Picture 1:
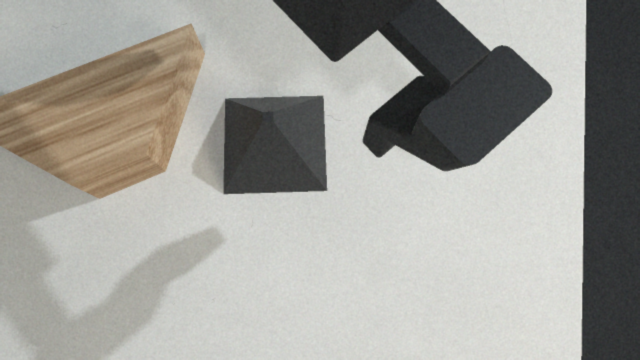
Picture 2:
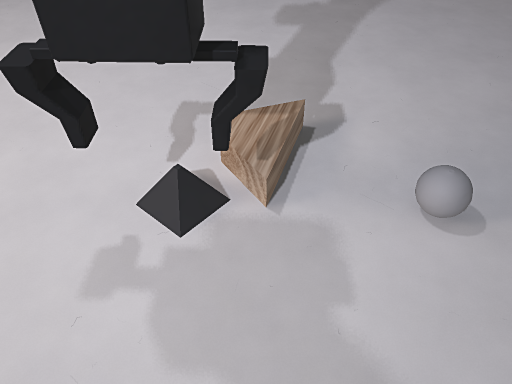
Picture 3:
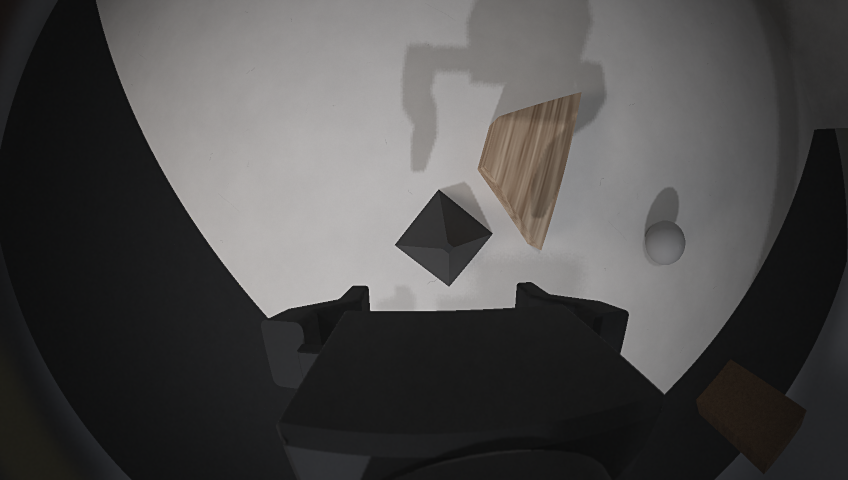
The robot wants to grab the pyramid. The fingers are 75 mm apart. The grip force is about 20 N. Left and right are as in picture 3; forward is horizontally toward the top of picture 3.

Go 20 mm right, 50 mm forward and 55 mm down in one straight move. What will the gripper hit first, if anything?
The trapezoidal wooden block
